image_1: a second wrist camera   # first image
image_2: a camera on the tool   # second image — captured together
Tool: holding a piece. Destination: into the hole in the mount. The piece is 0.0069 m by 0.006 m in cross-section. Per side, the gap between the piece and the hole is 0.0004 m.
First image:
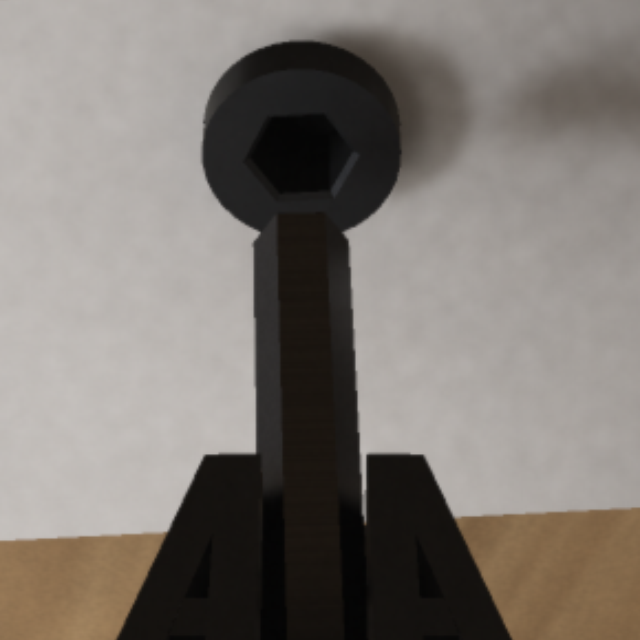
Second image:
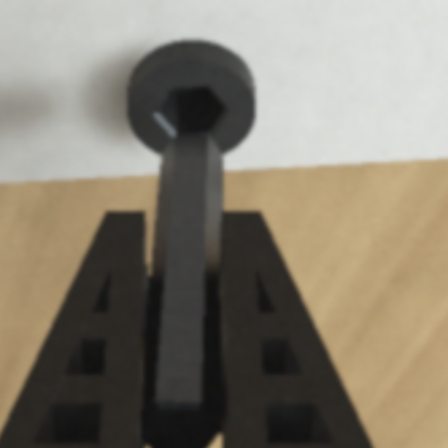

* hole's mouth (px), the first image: [301, 158]
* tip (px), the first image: [300, 236]
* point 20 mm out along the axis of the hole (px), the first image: [299, 327]
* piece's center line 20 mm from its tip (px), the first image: [308, 469]
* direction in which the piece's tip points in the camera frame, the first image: [-0.03, -0.86, 0.51]
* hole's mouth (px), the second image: [191, 113]
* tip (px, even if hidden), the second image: [192, 156]
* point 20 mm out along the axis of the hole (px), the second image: [192, 235]
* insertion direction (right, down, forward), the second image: [0.00, -0.73, 0.69]
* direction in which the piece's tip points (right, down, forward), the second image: [0.03, -0.56, 0.83]
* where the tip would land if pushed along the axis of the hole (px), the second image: [191, 106]
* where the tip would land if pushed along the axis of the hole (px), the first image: [301, 168]

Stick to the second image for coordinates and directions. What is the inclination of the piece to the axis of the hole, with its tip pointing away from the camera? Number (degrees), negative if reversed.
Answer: 13

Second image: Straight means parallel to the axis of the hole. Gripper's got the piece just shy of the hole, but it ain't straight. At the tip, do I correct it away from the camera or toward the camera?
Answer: Toward

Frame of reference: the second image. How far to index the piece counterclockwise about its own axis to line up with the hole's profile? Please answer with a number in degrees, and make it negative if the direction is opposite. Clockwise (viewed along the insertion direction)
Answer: 4

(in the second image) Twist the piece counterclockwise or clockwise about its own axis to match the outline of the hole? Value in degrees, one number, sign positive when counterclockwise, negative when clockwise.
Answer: 4

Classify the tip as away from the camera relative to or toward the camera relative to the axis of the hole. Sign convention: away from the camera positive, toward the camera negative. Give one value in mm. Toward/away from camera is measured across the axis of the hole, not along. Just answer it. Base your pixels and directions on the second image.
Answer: -0.9

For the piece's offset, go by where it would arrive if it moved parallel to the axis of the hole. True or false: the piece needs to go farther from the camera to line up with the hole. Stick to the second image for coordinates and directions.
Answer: True

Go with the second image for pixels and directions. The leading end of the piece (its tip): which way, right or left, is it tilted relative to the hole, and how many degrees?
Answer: Right, 2°

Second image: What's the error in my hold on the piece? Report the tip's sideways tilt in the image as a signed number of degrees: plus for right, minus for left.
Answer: 2°

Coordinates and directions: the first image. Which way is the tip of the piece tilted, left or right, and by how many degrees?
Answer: Left, 2 degrees

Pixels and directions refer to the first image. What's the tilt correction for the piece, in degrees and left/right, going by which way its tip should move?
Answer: 2° right
